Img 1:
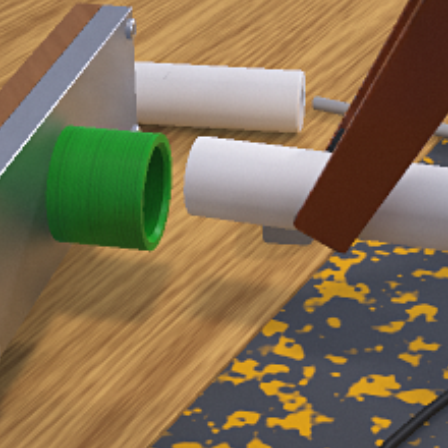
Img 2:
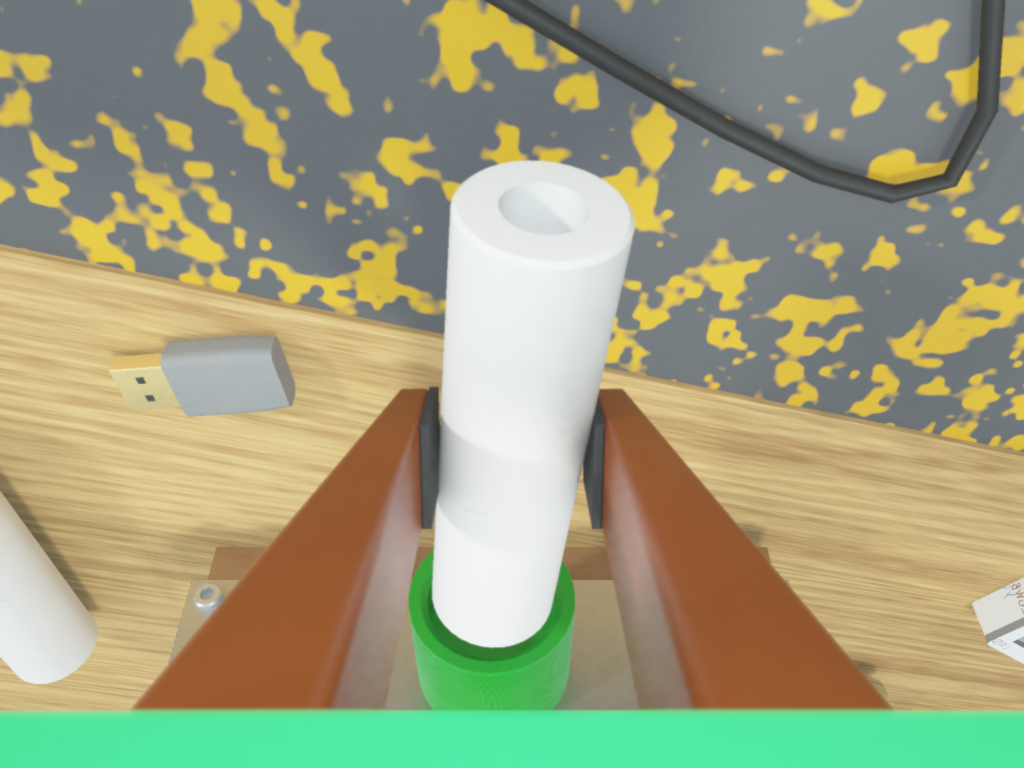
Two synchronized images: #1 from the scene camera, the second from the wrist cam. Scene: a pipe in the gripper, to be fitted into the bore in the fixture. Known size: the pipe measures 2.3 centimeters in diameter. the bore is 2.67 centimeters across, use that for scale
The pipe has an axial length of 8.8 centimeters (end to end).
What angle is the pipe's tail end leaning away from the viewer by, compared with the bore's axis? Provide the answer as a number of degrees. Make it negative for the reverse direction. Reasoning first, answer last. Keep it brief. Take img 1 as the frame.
If it were straight, the pipe would be seen about 77° from end-on
It's seen about 72° from end-on
Its tail end leans 77 - 72 = 5° toward the viewer, so its tip points away from the viewer
=> -5
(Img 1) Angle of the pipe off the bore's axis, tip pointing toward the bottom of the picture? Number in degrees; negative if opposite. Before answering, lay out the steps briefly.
Tip at (197, 175)
50 mm back along its center line: (366, 198)
If it were straight, that would be at (369, 191)
The difference has a component of 7.0 px toward the bottom of the picture
At about 3.56 px/mm, that's 7.0 / 3.56 = 2.0 mm
Its tail end leans asin(2.0 / 50) = 2° that way, so its tip points toward the top of the picture
=> -2
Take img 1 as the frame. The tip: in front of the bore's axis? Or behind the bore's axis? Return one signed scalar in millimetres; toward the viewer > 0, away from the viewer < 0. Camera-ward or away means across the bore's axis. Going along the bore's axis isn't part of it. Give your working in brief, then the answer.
Img 1: tip at (197, 175), bore at (157, 192)
Img 2: tip at (492, 592), bore at (491, 595)
Let g be the gap along the axis, d the offset away from img 1's camera, and s the offset downward in img 1
s ≈ -5.9 mm
In img 1 it looks 11.0 mm out along the axis: 0.97 g + 0.25 d = 11.0
In img 2 it looks 0.2 mm across the axis (right is positive): -0.86 d + 0.51 s = 0.2
Solving: g = 12.3 mm, d = -3.7 mm
=> 3.7
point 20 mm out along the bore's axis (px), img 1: (223, 198)
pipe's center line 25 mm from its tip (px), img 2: (503, 513)
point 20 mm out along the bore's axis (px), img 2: (490, 538)
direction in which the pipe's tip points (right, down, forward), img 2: [-0.09, 0.70, 0.70]
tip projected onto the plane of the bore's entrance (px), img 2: (493, 626)
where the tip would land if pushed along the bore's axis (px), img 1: (155, 171)
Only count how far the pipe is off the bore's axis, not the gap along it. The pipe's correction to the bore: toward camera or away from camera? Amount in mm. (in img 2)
Away from camera, 7.0 mm.
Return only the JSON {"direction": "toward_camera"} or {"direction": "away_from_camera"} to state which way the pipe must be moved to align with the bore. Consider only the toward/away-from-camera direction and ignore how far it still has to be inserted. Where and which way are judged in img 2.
{"direction": "away_from_camera"}
